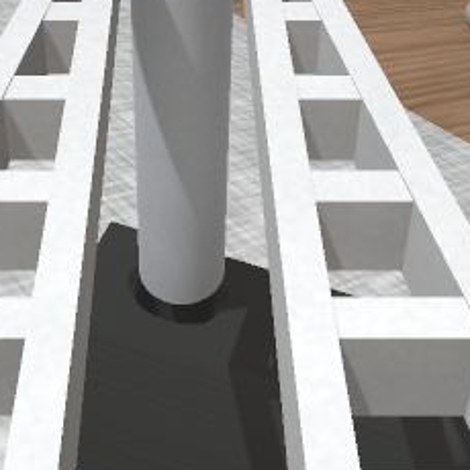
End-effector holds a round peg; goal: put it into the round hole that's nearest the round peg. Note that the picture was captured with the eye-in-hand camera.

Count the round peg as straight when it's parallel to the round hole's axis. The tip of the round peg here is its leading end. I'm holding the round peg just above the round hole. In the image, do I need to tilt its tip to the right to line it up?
No
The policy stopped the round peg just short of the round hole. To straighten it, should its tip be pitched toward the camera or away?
Its tip should be pitched toward the camera.
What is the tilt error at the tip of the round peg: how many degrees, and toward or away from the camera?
19.5° away from the camera
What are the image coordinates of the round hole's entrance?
[177, 290]
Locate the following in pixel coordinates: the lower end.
[181, 272]
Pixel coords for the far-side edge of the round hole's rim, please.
[183, 265]
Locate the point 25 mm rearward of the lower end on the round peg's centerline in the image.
[181, 163]
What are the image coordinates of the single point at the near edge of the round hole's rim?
[172, 316]
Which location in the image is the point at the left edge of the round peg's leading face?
[148, 267]
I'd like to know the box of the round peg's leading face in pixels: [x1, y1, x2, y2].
[147, 245, 216, 302]
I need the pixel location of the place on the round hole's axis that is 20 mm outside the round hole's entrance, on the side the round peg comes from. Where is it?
[201, 182]
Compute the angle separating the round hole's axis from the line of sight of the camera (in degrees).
56.6
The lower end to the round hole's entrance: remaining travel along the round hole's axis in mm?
3.3 mm
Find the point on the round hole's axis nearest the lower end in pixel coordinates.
[181, 272]
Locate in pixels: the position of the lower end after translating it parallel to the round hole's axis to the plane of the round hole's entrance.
[178, 290]
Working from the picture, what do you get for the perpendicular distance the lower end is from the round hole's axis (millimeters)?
0.1
